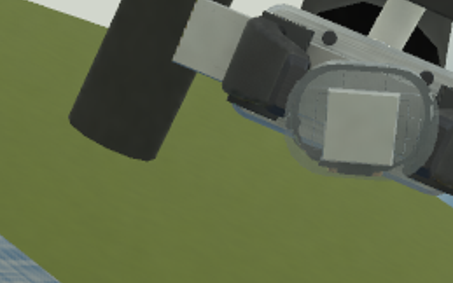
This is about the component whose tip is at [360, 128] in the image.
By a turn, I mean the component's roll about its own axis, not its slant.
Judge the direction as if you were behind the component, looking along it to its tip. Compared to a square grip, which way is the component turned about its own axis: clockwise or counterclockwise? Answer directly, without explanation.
Clockwise
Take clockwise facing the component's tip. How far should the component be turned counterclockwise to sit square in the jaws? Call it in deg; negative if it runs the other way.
-18
